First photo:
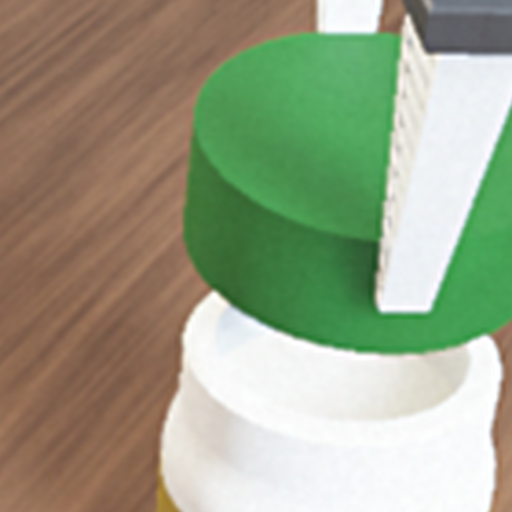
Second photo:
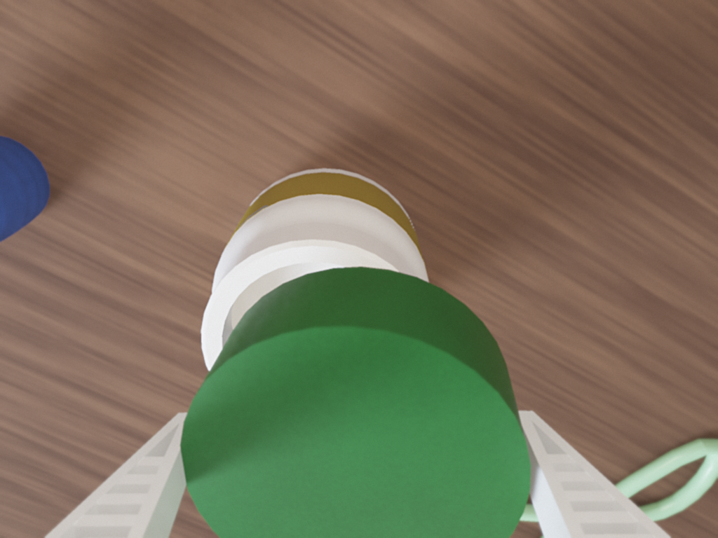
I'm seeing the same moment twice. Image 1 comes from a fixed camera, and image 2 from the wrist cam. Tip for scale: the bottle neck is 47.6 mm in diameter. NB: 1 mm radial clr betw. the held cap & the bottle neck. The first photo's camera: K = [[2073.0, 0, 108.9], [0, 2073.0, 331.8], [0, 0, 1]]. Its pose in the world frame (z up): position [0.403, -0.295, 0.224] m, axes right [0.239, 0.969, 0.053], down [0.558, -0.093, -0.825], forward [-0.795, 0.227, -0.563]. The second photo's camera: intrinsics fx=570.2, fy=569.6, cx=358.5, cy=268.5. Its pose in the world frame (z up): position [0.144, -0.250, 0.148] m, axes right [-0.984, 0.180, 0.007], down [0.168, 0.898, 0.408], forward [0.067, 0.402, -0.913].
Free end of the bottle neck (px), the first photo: [342, 345]
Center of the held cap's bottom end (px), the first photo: [360, 240]
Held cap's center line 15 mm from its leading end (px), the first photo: [374, 159]
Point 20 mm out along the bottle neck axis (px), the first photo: [358, 232]
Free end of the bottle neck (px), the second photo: [316, 349]
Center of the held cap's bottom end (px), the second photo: [362, 397]
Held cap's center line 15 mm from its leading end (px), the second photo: [354, 454]
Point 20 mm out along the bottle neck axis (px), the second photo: [309, 410]
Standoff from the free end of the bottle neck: 13 mm
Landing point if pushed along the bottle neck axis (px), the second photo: [361, 359]
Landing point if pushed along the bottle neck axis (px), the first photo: [350, 311]
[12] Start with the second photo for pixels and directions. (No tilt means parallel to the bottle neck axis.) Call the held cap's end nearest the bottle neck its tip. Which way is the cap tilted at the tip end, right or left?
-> Right
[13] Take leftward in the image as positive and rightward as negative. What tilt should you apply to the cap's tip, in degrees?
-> 5.6°
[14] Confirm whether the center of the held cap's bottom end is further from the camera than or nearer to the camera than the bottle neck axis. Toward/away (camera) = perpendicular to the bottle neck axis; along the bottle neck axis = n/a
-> Further
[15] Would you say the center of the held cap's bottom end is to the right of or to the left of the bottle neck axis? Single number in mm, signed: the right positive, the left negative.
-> +9
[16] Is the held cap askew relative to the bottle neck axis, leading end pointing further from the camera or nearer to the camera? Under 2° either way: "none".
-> none
